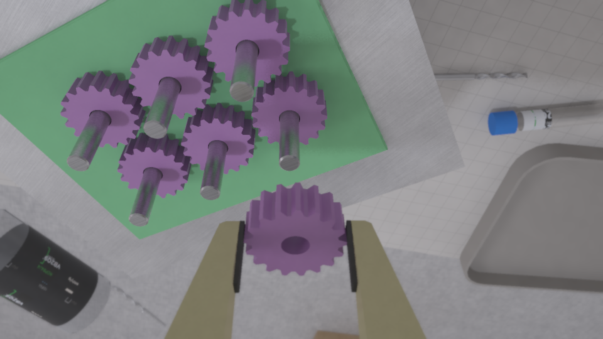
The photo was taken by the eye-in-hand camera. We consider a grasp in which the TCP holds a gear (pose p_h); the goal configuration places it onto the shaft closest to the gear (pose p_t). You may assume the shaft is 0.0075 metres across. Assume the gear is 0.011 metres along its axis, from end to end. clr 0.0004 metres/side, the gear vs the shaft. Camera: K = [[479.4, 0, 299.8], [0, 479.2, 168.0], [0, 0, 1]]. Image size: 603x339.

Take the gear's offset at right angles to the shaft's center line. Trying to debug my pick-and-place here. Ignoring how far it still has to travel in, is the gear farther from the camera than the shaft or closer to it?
Closer
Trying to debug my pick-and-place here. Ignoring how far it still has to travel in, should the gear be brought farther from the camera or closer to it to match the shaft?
Farther
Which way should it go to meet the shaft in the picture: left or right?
Left
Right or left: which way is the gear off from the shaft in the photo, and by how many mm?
Right, 2 mm
